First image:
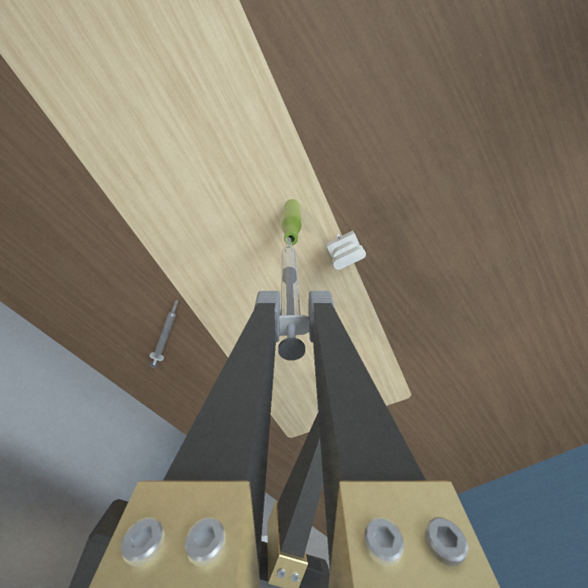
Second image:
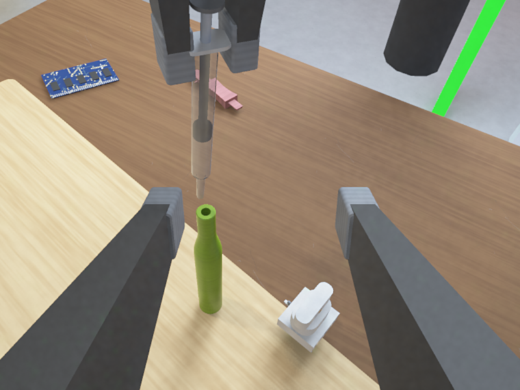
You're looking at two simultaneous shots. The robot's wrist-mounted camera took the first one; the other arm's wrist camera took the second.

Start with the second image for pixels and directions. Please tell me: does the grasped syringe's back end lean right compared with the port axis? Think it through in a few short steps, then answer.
Tip at (200, 196)
50 mm back along its center line: (202, 132)
If it were straight, that would be at (195, 124)
The difference has a component of 6.6 px right
At about 2.38 px/mm, that's 6.6 / 2.38 = 2.8 mm
Its back end leans asin(2.8 / 50) = 3° that way, so its tip points left
Answer: Yes
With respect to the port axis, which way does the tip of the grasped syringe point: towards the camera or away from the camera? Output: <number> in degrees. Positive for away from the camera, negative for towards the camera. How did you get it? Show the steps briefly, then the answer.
Tip at (200, 196)
50 mm back along its center line: (202, 132)
If it were straight, that would be at (195, 124)
The difference has a component of 7.8 px towards the camera
At about 1.63 px/mm, that's 7.8 / 1.63 = 4.8 mm
Its back end leans asin(4.8 / 50) = 6° that way, so its tip points away from the camera
Answer: 6
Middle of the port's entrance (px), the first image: (290, 238)
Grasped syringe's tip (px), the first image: (288, 239)
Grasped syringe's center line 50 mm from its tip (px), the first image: (289, 274)
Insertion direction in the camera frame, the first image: [0.00, -0.46, 0.89]
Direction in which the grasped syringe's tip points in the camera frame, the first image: [-0.03, -0.55, 0.84]
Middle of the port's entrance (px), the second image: (205, 211)
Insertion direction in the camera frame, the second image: [-0.07, 0.62, 0.78]
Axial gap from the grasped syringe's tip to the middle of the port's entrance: 11.2 mm
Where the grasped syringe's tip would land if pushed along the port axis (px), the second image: (201, 208)
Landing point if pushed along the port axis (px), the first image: (288, 235)
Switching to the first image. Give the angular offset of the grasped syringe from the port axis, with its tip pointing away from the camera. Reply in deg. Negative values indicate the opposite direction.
-6
